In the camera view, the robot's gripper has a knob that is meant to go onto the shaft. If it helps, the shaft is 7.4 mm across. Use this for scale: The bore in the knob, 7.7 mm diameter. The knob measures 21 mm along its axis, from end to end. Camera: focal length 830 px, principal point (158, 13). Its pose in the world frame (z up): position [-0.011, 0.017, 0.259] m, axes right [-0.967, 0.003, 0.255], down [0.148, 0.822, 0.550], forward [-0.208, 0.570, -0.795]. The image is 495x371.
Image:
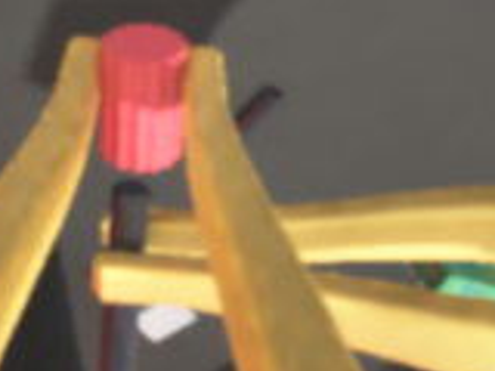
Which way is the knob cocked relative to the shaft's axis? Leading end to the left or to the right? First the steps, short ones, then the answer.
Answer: Leading end at (140, 147)
20 mm back along its center line: (144, 49)
If it were straight, that would be at (148, 49)
The difference has a component of 4.8 px to the left
At about 5.93 px/mm, that's 4.8 / 5.93 = 0.8 mm
Its rear end leans asin(0.8 / 20) = 2° that way, so its leading end points to the right
So: right
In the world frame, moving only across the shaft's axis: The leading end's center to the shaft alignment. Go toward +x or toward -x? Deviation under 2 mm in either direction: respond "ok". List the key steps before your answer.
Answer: Move to the right ≈ -1.1 mm, along [-0.95, 0.08, 0.29]
Move away from the viewer ≈ 1.1 mm, along [-0.27, 0.17, -0.95]
x: -1.1 × -0.95 + 1.1 × -0.27 = 0.7 mm
So: ok
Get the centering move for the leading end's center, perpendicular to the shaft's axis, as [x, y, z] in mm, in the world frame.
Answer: [0.7, 0.1, -1.4]
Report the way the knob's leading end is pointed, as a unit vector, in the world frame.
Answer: [0.08, 0.99, 0.15]
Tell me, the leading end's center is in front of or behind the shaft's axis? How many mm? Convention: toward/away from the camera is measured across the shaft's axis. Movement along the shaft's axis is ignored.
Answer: 1.1 mm in front
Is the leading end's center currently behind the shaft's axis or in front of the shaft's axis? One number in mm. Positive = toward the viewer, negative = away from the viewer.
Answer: 1.1
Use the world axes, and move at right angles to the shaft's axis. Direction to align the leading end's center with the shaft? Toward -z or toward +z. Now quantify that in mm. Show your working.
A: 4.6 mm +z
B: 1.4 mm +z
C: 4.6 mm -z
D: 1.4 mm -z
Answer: Move to the right ≈ -1.1 mm, along [-0.95, 0.08, 0.29]
Move away from the viewer ≈ 1.1 mm, along [-0.27, 0.17, -0.95]
z: -1.1 × 0.29 + 1.1 × -0.95 = -1.4 mm
So: D
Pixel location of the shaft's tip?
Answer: (131, 187)
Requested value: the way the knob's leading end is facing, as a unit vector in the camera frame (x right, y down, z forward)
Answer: [-0.04, 0.90, 0.43]
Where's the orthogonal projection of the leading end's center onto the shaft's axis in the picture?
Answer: (135, 143)
